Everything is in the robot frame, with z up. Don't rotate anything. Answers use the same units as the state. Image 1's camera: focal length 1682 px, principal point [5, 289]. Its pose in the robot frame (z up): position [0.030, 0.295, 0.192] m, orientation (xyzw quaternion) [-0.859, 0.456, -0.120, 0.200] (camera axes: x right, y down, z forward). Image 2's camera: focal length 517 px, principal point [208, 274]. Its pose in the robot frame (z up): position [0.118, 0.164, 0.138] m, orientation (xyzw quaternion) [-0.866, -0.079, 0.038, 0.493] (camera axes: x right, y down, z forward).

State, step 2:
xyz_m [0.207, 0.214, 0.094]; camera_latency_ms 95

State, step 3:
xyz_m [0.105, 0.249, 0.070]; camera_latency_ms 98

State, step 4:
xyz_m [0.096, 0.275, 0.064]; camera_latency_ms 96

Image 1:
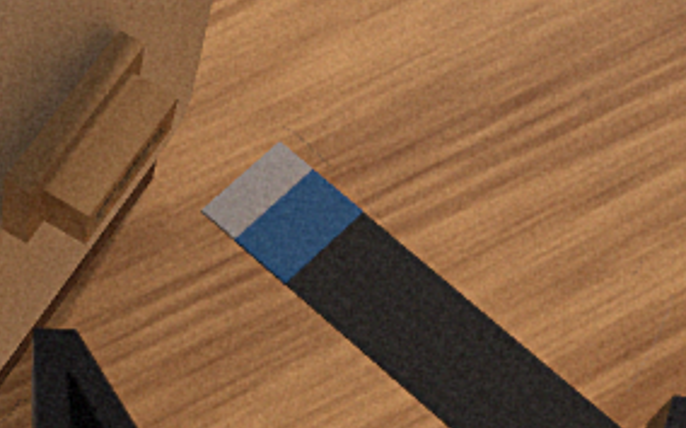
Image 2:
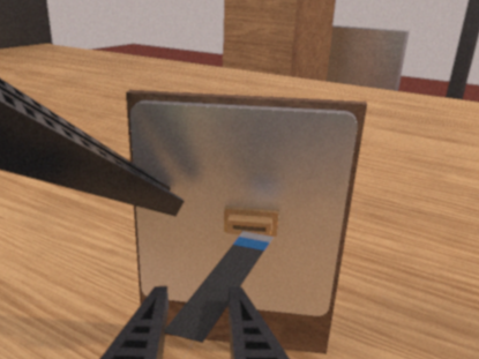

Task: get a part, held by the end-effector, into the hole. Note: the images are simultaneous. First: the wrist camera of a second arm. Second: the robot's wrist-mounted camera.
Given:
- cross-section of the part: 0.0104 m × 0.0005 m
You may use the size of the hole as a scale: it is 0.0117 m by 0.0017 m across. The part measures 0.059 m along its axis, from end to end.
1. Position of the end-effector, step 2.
[0.207, 0.214, 0.094]
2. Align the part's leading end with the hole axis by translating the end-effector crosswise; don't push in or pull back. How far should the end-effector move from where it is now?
[-0.004, 0.000, -0.002]
